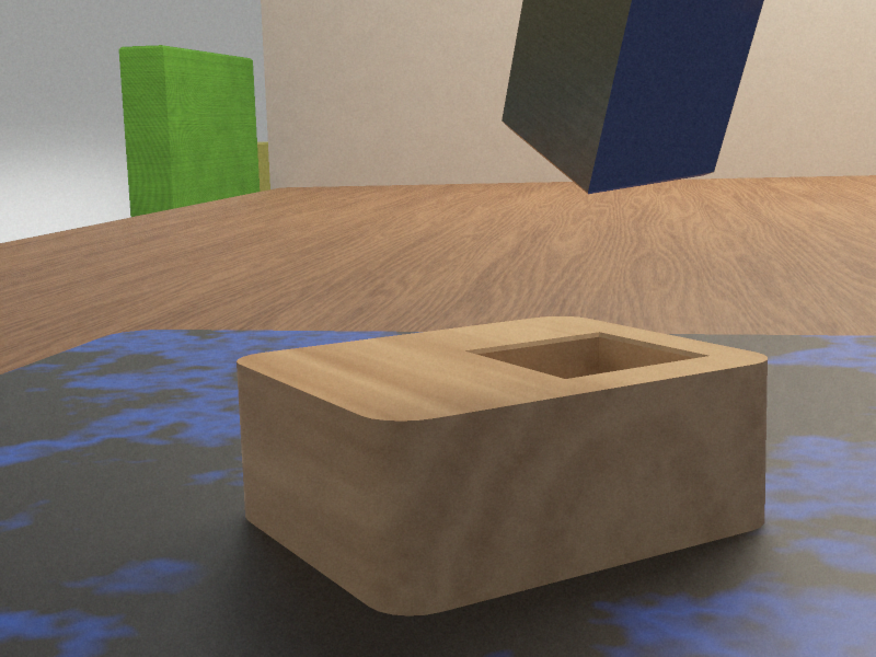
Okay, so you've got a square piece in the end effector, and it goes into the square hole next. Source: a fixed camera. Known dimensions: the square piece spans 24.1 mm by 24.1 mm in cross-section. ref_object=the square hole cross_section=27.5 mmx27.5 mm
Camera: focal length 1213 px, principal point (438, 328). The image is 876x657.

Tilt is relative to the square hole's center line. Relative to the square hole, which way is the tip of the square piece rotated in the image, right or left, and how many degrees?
Left, 12 degrees
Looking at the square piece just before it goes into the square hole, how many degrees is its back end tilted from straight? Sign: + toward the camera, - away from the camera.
+24°
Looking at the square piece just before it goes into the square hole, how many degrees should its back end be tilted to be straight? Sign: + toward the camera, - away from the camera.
-24°
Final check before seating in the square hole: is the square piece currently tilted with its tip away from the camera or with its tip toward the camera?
It is tilted with its tip 24° away from the camera.
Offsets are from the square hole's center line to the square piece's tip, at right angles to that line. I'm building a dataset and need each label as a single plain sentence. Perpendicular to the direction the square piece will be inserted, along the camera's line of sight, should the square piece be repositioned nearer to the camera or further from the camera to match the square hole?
It should be repositioned further from the camera.
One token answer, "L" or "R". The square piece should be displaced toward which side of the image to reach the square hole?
L
